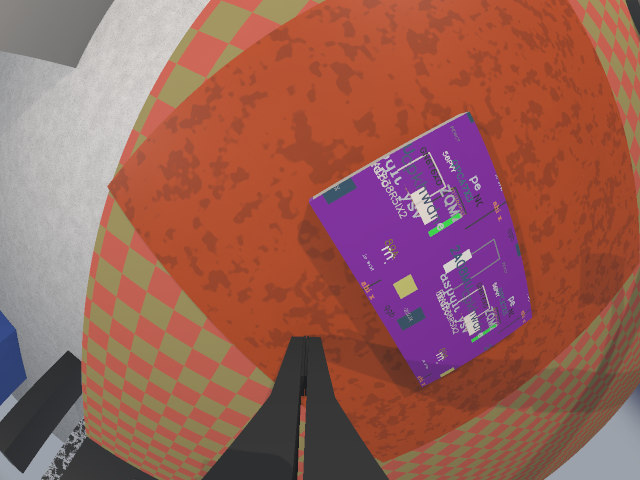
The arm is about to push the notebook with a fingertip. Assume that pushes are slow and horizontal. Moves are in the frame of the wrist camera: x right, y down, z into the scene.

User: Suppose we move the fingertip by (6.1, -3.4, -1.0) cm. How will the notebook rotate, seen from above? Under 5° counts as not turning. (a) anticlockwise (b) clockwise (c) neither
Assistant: c

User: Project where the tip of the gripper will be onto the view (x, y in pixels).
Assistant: (417, 289)

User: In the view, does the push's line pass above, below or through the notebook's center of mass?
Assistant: Through it
